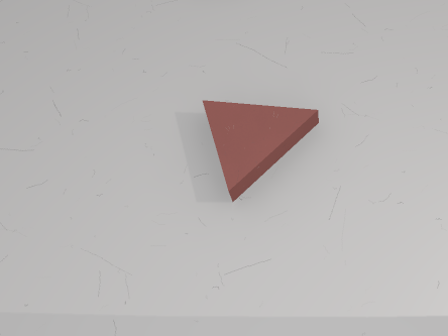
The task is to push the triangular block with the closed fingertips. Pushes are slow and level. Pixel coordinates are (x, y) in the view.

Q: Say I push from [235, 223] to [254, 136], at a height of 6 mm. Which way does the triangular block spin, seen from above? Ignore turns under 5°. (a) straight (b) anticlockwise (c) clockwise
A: c
